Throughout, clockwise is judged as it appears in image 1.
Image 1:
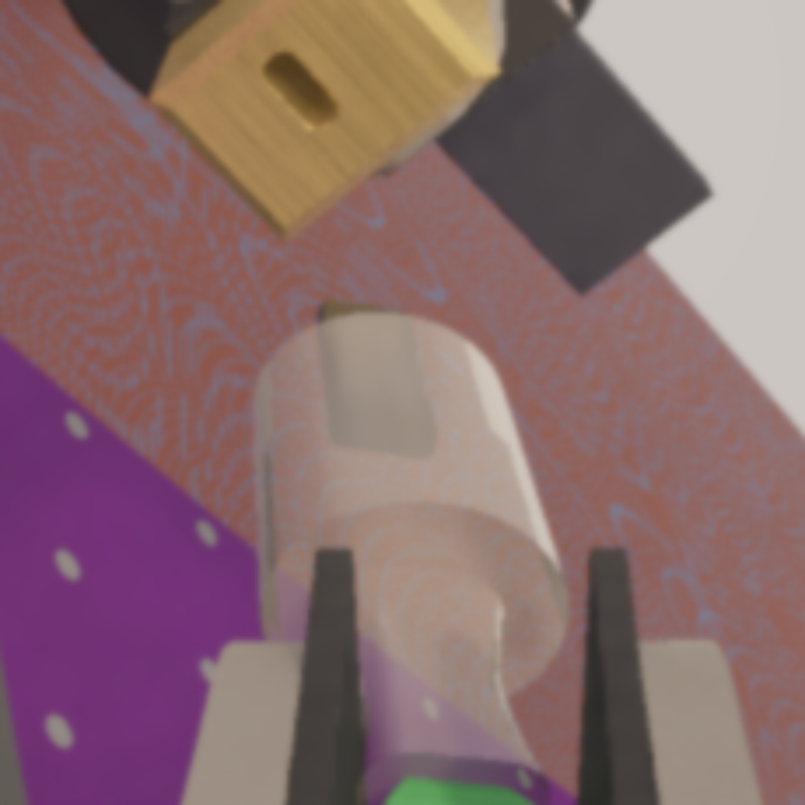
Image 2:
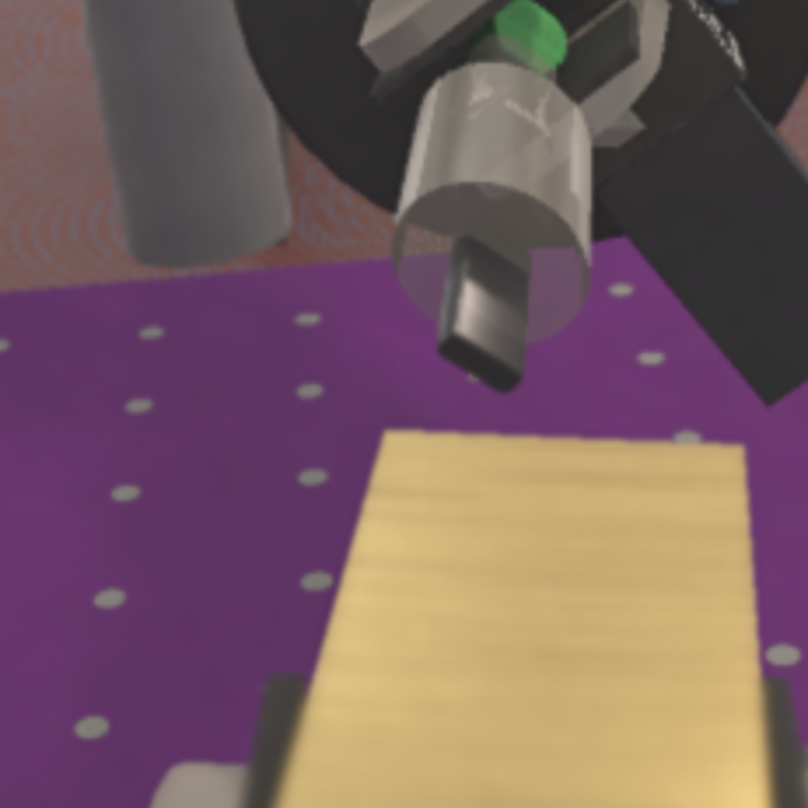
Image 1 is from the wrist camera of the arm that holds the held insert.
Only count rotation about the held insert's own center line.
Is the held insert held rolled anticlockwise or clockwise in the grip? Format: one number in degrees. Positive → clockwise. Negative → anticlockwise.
+14.1
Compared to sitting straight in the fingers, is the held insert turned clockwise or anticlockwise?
Clockwise
